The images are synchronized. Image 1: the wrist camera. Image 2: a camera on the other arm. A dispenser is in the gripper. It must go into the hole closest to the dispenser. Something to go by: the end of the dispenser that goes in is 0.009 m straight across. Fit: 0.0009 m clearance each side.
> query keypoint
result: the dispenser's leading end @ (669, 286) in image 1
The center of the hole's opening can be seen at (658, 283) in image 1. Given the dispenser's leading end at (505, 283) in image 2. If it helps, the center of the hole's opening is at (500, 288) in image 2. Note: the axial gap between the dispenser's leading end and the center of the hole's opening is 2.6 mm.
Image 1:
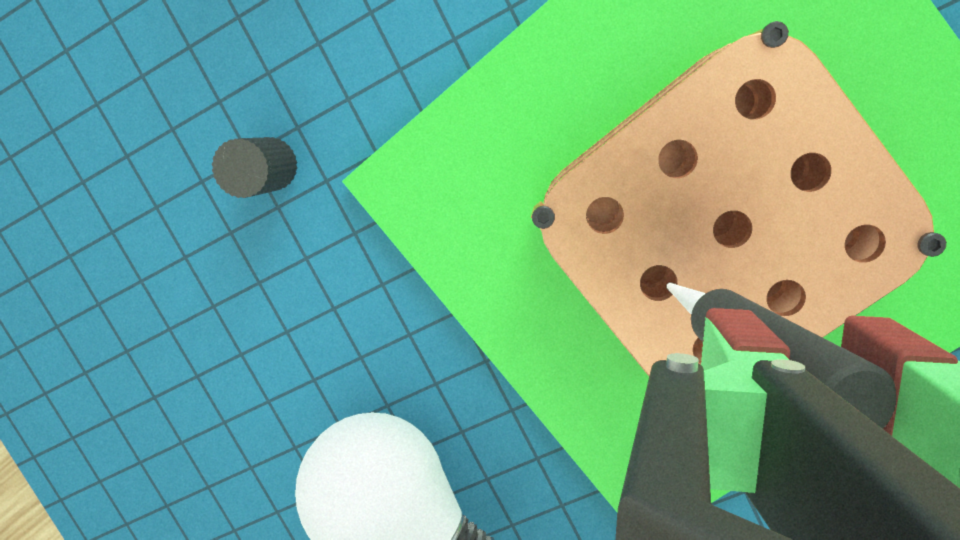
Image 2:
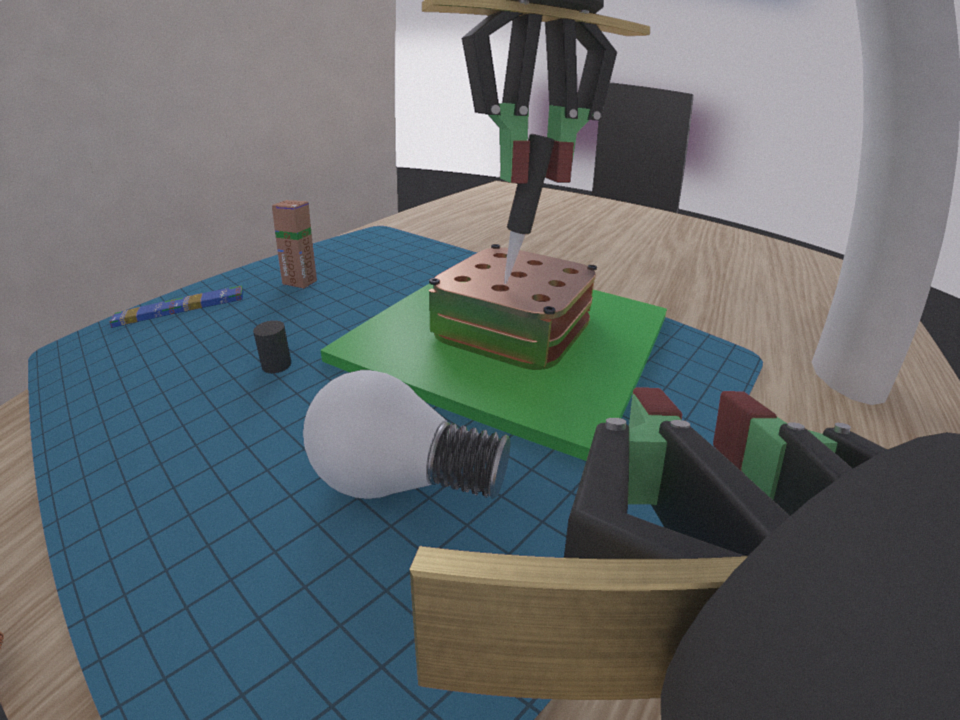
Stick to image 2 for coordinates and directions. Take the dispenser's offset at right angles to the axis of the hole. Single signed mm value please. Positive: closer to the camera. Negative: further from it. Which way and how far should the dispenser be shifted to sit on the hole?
1.0
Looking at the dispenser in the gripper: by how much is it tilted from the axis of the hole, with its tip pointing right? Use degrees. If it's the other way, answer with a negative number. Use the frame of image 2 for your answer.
-11
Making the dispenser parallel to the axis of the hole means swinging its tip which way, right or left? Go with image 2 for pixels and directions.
Right
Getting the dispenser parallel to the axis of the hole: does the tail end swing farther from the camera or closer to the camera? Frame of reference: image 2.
Closer
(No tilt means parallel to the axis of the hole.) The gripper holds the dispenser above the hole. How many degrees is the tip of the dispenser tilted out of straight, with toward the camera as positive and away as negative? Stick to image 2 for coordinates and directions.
+5°
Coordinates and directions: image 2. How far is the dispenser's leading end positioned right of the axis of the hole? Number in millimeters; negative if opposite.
2.7
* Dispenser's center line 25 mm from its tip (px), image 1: (705, 308)
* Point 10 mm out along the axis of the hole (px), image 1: (663, 291)
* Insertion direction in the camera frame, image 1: [0.12, -0.20, 0.97]
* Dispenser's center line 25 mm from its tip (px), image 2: (515, 243)
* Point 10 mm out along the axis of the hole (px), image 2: (501, 272)
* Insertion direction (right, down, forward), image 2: [-0.03, 0.85, 0.53]
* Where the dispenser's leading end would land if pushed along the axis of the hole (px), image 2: (504, 287)
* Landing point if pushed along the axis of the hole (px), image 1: (668, 284)
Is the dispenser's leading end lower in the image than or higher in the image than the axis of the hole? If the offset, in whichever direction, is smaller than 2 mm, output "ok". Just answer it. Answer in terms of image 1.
ok
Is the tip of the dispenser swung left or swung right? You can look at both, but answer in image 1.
It's swung left.
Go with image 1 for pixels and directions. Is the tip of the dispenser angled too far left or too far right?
Too far left
